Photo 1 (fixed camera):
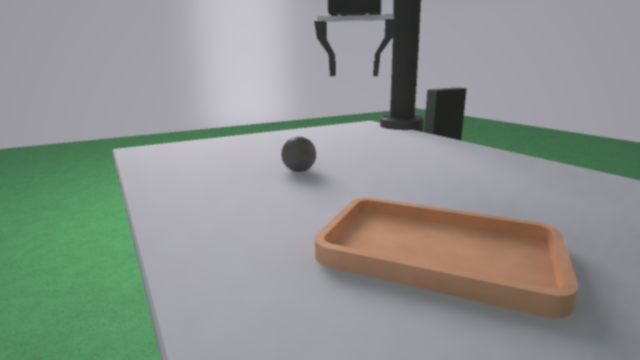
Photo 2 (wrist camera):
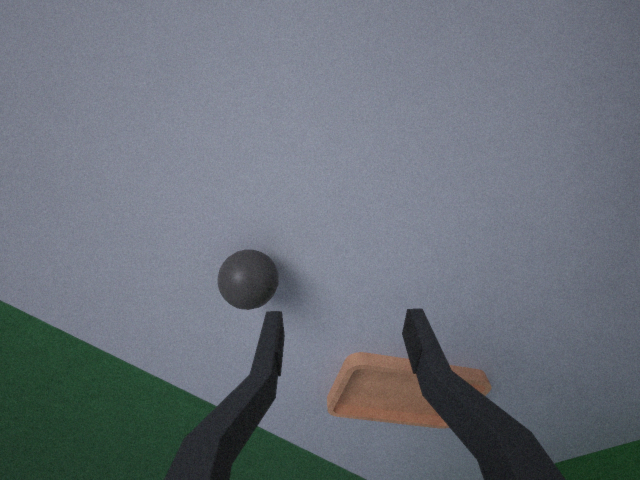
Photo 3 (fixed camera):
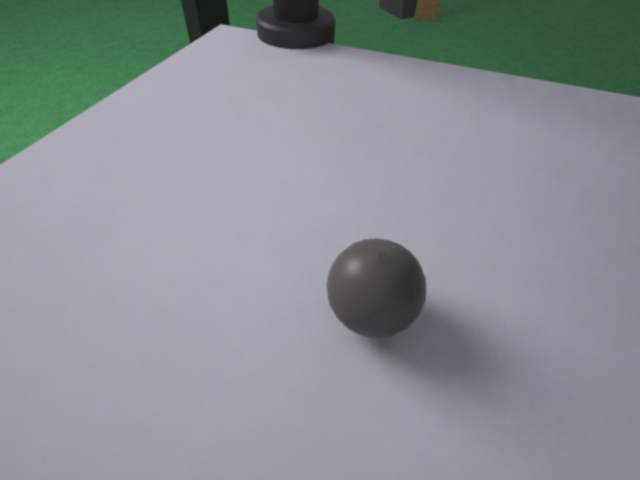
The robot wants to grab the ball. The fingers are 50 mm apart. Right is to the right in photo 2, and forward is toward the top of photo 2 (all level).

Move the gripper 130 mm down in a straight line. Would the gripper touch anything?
Yes.
